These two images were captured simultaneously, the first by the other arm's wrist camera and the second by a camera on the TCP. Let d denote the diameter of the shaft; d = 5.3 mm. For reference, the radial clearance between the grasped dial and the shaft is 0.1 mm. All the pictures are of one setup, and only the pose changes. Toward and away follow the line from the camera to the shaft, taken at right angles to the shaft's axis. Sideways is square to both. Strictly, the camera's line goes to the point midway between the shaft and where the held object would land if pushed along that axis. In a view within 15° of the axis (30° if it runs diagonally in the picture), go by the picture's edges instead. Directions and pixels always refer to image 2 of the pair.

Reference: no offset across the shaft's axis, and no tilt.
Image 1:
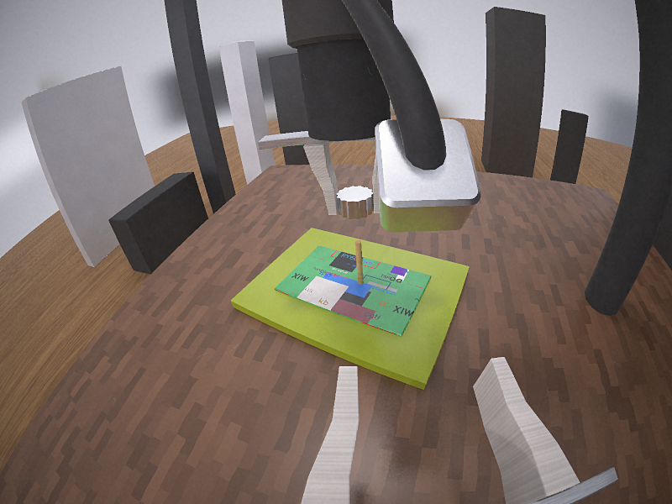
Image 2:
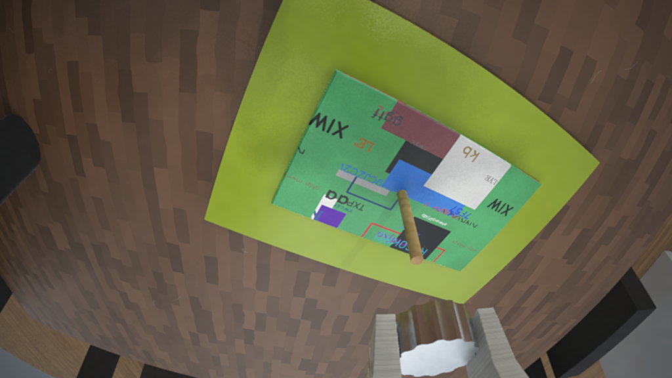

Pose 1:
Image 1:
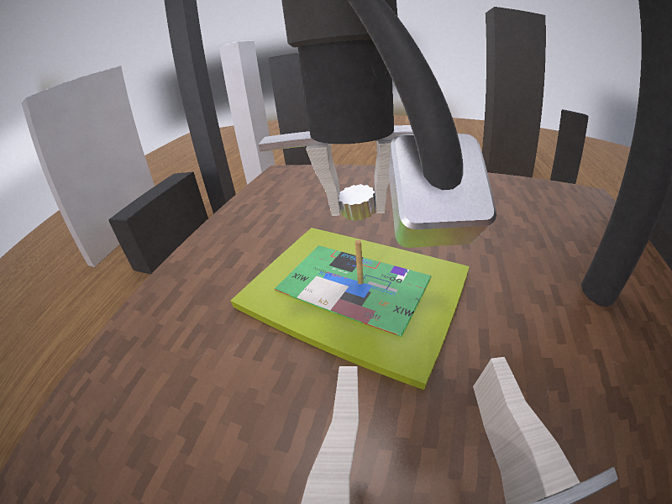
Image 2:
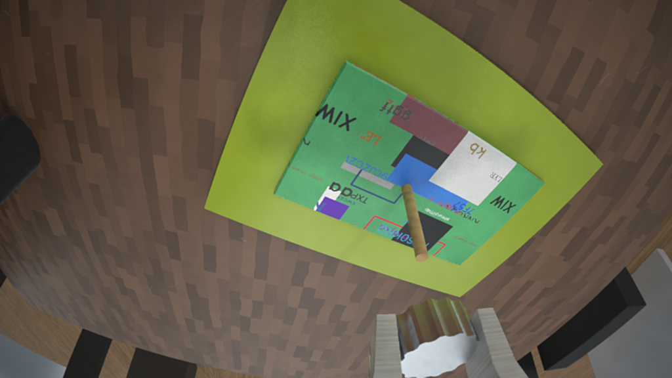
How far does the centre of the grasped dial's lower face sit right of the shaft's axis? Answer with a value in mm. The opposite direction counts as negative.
-2.4
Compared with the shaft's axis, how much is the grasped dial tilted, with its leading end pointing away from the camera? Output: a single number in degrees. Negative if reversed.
4

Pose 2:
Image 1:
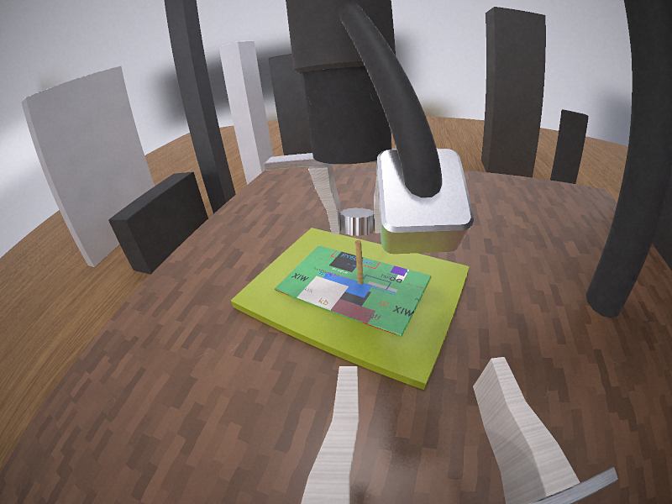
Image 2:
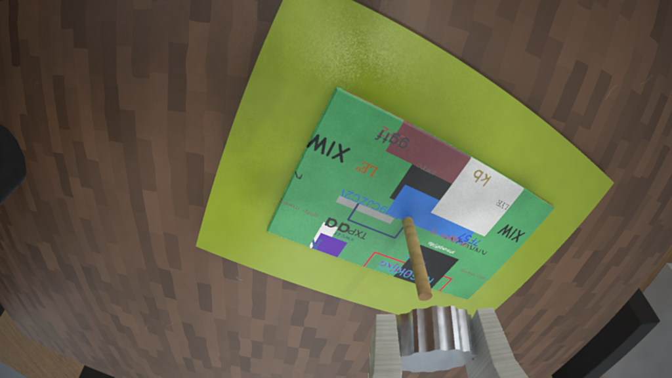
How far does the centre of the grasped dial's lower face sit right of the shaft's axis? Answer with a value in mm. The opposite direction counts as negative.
0.0
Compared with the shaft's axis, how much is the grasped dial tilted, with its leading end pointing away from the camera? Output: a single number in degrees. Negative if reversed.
-11

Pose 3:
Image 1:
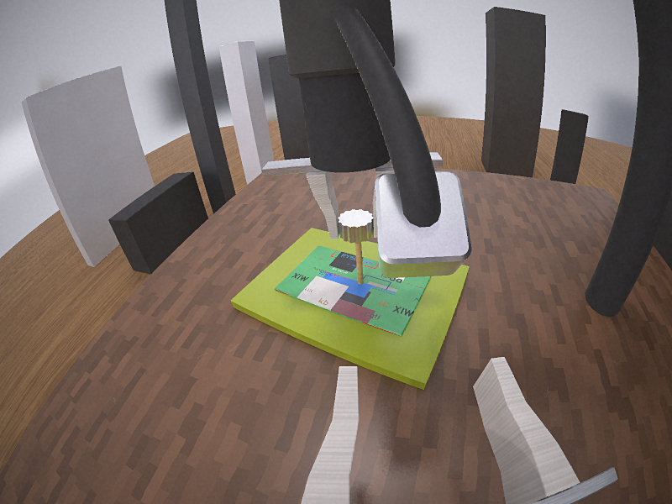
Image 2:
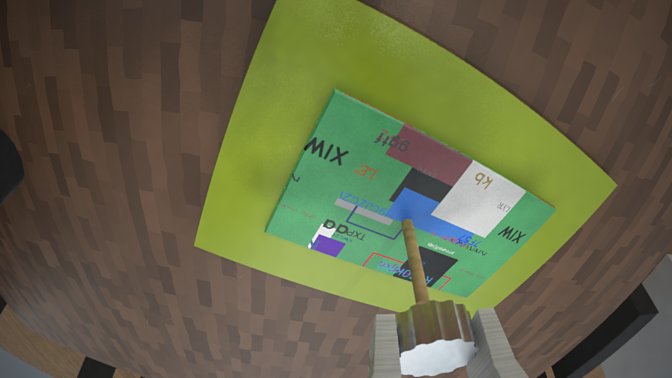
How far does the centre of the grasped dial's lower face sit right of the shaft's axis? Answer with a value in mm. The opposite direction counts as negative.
1.2

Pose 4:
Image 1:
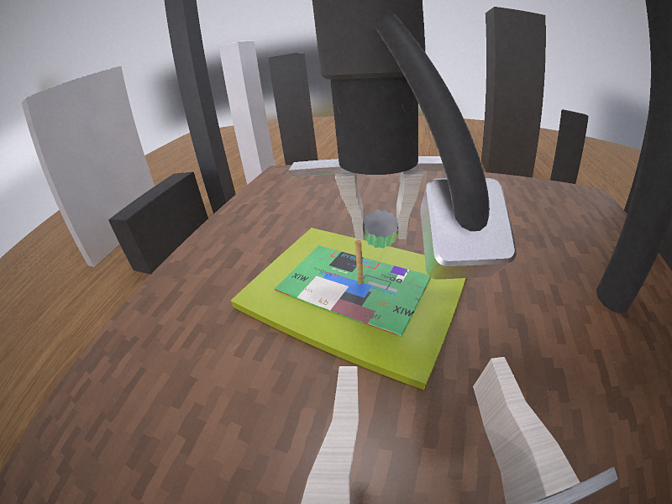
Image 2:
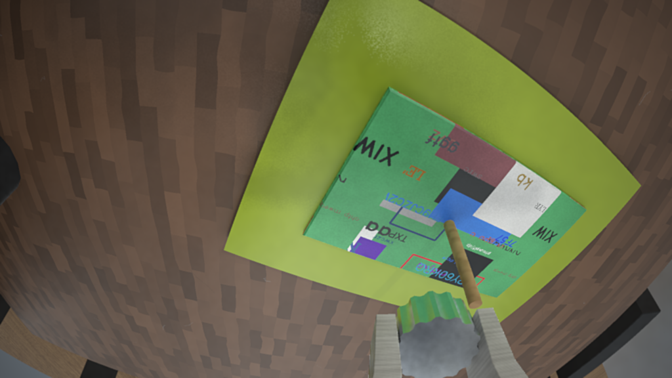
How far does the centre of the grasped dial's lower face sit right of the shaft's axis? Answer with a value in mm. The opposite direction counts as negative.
-17.3
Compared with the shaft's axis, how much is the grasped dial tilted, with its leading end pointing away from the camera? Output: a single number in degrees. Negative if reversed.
21
